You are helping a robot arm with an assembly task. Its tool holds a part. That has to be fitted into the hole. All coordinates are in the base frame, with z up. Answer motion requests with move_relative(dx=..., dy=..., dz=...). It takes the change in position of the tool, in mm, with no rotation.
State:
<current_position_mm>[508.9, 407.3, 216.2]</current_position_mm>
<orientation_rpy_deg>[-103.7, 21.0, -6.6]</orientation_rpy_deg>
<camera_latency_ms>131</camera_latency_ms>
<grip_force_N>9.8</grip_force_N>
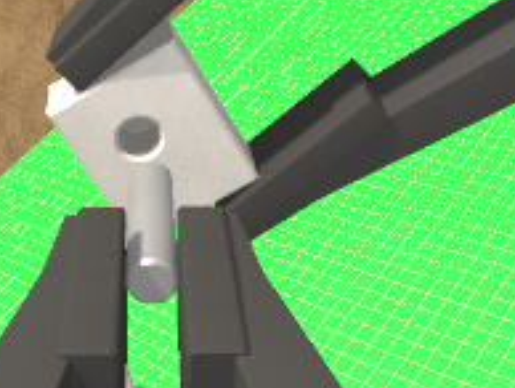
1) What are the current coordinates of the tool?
[508.9, 407.3, 216.2]
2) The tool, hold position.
move_relative(dx=0.0, dy=0.0, dz=0.0)
